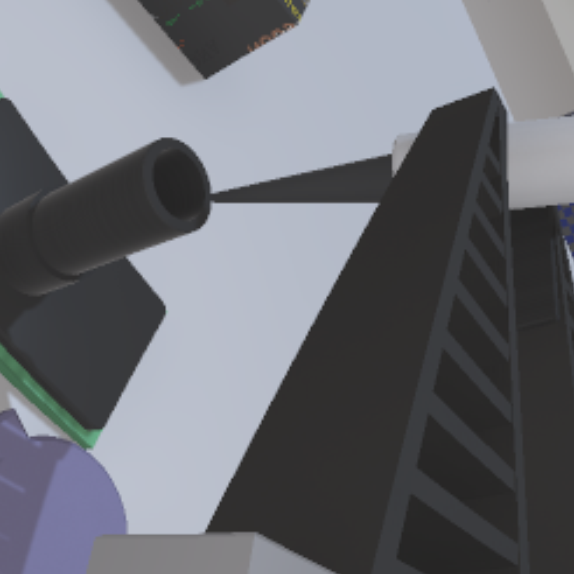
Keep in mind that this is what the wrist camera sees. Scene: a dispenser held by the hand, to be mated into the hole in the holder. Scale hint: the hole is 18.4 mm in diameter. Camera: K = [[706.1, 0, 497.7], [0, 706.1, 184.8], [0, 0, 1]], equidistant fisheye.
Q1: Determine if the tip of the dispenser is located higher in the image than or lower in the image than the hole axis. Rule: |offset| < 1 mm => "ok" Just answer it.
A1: Lower
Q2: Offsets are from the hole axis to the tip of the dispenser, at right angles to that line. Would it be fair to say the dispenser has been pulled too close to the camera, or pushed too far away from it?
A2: pushed
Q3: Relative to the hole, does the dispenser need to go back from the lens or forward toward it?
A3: Forward toward the lens, 6.3 mm.
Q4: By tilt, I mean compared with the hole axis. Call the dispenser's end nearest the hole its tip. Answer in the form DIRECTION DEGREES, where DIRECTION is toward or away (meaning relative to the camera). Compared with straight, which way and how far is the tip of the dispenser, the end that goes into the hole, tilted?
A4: toward 13
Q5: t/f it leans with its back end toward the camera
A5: false
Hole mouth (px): (179, 184)
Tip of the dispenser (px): (213, 197)
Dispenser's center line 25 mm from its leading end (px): (306, 187)
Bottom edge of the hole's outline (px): (193, 219)
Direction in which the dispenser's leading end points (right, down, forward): [-0.99, 0.10, 0.04]
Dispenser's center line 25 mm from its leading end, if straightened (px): (291, 168)
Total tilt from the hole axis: 18°
